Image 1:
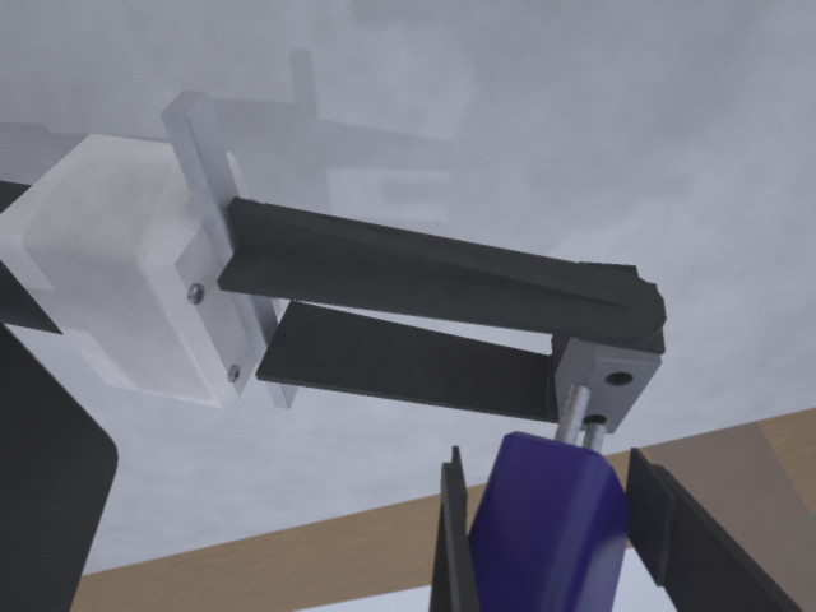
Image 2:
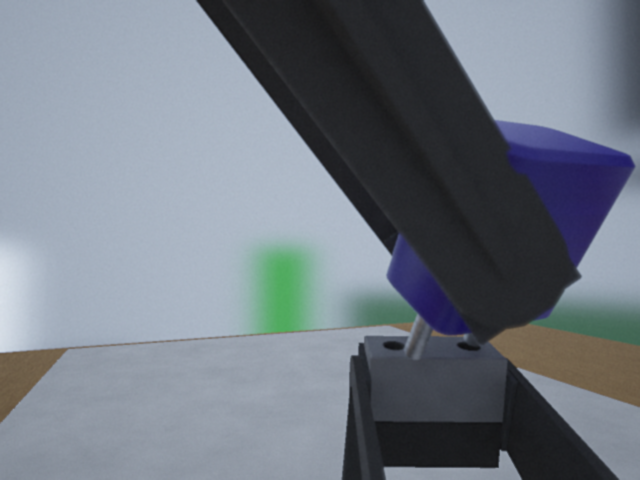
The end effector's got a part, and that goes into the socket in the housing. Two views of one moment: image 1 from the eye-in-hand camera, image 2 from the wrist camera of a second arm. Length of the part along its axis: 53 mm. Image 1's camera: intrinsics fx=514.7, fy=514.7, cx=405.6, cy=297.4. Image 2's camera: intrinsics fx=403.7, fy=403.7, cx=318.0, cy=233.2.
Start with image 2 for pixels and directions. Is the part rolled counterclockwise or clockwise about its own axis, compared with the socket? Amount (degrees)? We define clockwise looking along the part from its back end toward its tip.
Counterclockwise, 26°
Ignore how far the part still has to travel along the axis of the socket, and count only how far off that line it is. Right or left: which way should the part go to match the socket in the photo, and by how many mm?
Left, 2.8 mm
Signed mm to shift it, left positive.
2.8 mm
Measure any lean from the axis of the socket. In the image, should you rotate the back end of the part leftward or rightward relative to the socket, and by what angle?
Leftward, 16°
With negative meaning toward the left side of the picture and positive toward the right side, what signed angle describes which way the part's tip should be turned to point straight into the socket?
+16°
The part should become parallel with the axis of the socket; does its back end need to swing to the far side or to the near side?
Far side
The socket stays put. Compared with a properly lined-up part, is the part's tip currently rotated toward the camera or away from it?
The tip is rotated 15° away from the camera.
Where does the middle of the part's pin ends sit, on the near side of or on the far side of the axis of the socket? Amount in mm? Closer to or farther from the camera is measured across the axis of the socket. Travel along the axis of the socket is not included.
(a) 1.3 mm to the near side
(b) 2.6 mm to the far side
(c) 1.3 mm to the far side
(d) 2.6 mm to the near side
d
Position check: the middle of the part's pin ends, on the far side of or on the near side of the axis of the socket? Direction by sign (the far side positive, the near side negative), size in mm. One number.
-2.6
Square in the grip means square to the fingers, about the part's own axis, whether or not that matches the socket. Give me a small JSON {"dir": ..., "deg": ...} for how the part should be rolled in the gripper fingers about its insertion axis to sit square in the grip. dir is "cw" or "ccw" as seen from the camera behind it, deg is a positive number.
{"dir": "cw", "deg": 29}
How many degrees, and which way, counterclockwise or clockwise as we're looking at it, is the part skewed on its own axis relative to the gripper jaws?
29 degrees counterclockwise
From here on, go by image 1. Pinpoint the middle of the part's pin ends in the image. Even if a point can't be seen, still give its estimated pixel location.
[589, 407]
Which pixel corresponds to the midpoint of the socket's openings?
[606, 401]
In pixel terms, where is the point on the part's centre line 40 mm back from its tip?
[538, 586]
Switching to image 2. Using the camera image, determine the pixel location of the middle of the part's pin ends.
[443, 347]
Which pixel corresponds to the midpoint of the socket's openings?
[431, 345]
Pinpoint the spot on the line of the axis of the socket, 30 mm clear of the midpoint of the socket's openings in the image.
[437, 228]
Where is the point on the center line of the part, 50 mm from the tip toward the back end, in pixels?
[530, 151]
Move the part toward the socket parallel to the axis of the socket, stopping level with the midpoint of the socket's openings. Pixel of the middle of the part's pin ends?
[442, 351]
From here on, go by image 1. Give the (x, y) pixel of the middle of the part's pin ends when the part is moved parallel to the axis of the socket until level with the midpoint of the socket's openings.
[589, 403]
